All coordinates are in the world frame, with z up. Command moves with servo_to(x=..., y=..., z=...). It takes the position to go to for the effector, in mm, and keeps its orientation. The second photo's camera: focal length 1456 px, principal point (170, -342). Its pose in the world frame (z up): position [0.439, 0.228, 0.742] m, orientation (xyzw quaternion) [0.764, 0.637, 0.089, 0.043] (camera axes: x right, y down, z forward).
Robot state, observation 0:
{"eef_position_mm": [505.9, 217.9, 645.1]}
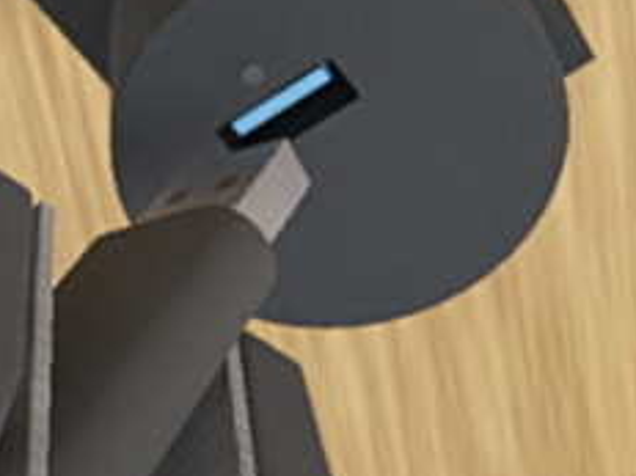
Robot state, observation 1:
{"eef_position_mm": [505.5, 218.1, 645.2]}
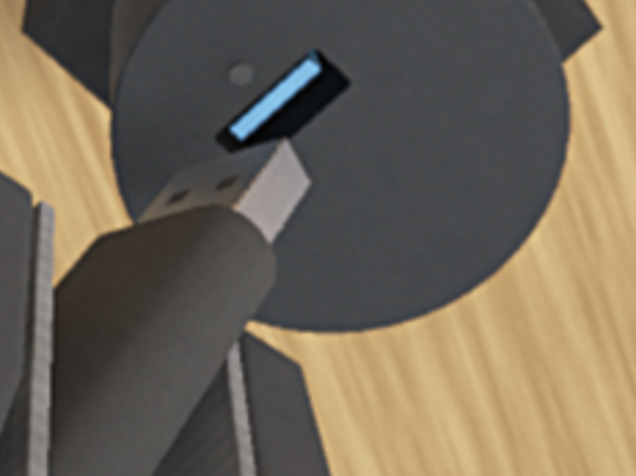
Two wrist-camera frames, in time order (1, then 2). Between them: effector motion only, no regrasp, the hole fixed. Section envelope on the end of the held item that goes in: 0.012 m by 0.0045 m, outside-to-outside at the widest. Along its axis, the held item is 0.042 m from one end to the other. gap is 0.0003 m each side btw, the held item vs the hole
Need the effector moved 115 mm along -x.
servo_to(x=390.5, y=218.1, z=645.2)

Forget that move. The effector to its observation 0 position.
servo_to(x=505.9, y=217.9, z=645.1)
